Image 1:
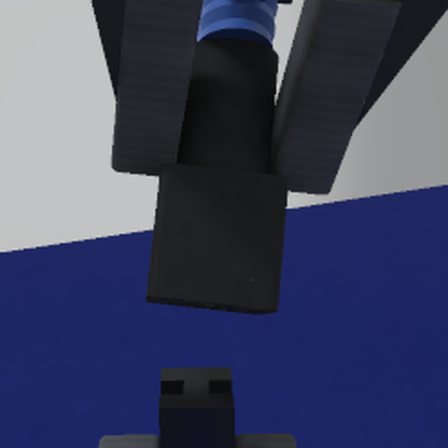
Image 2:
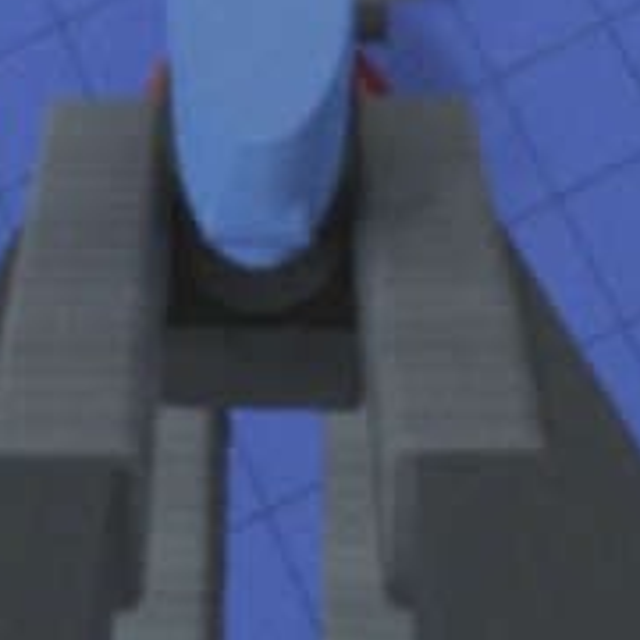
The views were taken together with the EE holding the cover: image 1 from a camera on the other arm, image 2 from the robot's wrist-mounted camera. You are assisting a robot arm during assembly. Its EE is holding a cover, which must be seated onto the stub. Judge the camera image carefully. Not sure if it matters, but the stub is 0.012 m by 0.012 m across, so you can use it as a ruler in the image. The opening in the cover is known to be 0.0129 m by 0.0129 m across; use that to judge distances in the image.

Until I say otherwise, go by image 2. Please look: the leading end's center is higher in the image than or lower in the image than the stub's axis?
higher
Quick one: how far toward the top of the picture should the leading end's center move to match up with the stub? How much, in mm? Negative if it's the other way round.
-3.3
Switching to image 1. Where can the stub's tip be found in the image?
[196, 387]
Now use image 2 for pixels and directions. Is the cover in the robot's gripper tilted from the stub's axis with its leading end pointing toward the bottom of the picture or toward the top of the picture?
down
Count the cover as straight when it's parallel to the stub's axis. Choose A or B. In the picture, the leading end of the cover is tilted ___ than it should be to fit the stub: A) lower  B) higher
A
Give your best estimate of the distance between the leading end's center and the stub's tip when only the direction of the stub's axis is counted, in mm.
12.9 mm
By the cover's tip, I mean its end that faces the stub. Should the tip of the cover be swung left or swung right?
It should be swung right.
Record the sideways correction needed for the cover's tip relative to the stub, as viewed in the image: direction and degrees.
Right, 7°
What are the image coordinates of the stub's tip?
[257, 314]
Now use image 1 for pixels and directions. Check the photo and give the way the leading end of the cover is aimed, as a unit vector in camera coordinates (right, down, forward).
[-0.11, 0.98, -0.19]
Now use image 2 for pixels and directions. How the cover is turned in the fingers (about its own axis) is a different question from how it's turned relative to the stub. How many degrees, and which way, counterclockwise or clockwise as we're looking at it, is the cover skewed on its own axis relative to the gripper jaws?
2 degrees clockwise
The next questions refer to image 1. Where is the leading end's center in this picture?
[207, 307]
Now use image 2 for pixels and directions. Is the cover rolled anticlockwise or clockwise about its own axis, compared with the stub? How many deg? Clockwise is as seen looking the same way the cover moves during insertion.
anticlockwise, 2 deg
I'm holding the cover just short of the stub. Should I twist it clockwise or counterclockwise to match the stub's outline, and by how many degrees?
Clockwise, 2 degrees.
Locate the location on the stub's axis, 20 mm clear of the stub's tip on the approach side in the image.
[226, 350]
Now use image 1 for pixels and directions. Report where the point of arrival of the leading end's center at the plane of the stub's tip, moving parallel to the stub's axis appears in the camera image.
[208, 376]
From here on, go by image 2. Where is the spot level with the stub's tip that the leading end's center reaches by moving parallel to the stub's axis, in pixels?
[277, 282]
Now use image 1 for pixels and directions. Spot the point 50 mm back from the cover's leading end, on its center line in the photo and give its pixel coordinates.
[236, 17]
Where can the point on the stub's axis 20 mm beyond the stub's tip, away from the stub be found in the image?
[194, 276]
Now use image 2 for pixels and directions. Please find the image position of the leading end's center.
[259, 301]
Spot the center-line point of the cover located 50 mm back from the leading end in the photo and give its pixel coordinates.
[261, 53]
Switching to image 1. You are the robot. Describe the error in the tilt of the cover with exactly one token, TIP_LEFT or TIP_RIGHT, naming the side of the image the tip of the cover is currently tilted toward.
TIP_LEFT
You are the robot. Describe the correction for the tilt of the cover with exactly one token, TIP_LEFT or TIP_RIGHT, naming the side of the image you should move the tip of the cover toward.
TIP_RIGHT
